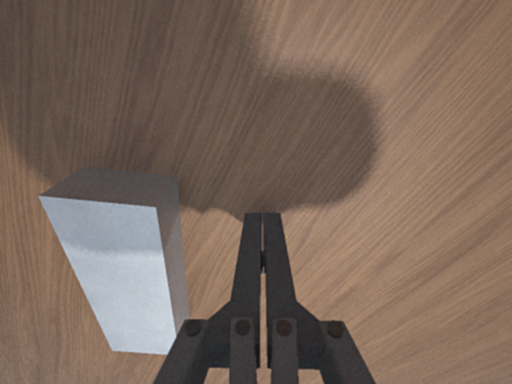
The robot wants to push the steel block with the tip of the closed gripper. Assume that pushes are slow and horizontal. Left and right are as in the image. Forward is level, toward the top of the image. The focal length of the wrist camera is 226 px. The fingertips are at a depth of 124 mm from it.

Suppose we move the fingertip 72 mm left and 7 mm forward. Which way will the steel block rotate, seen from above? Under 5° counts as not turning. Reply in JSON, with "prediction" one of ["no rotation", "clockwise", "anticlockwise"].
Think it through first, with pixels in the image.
The push goes from (262, 224) to (130, 213).
In the image, it goes mostly left.
The center of mass is at (139, 277). Projected to the push's height, it's at (143, 269).
The push's line passes above the center of mass.
Pushing left, above the center of mass, turns it counterclockwise.
Answer: {"prediction": "anticlockwise"}

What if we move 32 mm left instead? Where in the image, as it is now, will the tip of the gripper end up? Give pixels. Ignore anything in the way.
(204, 223)

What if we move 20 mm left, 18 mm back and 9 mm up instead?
(225, 258)

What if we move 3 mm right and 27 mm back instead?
(266, 258)

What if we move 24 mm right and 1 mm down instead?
(306, 224)
